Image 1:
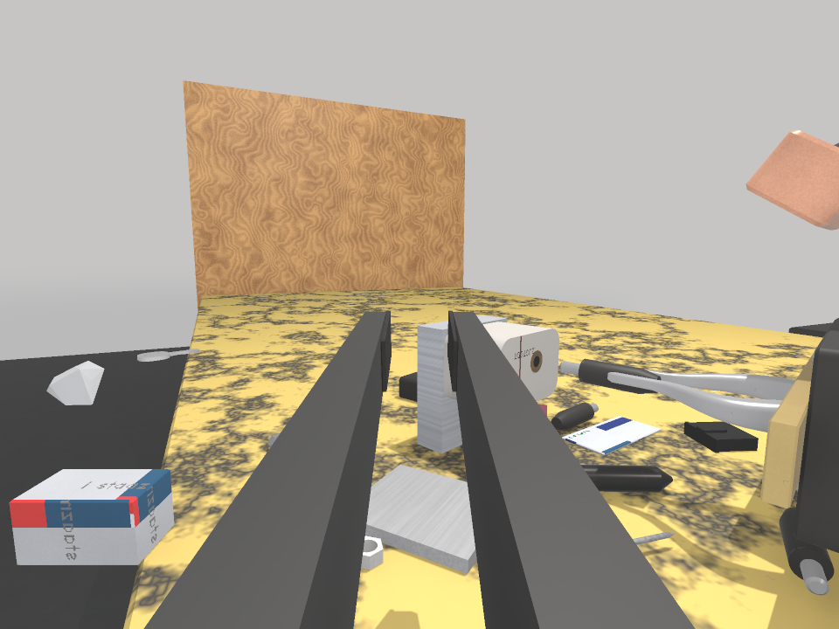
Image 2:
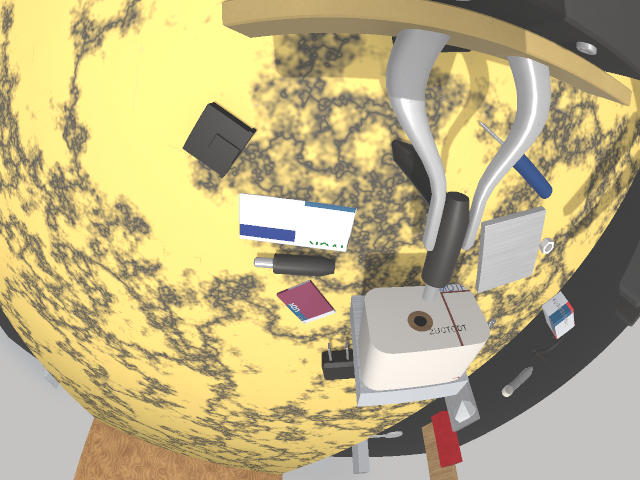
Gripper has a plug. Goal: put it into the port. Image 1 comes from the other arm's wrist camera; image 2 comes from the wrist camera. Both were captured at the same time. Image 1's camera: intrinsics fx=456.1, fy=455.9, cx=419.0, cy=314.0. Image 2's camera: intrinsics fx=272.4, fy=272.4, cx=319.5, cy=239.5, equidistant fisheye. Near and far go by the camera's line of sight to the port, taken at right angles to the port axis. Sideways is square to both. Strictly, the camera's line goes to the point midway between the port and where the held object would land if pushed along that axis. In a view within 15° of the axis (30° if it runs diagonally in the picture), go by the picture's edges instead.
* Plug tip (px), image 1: (561, 366)
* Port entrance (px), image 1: (536, 361)
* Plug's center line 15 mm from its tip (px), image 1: (592, 372)
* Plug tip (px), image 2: (428, 298)
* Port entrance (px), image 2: (420, 321)
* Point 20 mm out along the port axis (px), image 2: (432, 286)
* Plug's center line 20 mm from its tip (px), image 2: (441, 257)
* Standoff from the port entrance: 14 mm
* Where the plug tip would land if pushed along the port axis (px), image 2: (420, 321)
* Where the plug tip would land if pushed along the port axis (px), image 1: (536, 361)
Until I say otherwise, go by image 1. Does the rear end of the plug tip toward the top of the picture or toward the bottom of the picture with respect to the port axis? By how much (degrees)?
0 degrees
